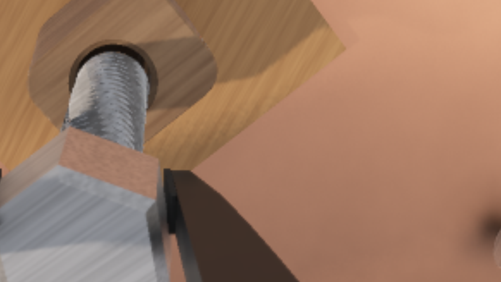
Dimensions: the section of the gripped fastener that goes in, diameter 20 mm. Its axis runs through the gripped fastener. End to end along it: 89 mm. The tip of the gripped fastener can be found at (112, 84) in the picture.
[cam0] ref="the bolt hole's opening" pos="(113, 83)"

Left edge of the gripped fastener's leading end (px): (79, 83)
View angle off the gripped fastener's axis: 21°
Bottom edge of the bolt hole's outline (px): (112, 120)
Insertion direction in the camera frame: [0.00, -0.37, 0.93]
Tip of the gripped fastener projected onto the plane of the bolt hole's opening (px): (112, 82)
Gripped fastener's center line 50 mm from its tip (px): (96, 164)
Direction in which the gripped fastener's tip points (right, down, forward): [0.10, -0.46, 0.88]

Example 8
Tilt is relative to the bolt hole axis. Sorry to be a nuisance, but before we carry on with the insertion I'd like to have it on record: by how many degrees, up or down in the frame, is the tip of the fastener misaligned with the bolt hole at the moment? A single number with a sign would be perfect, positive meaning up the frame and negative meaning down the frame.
+6°

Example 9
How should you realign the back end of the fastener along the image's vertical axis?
Tilt it up
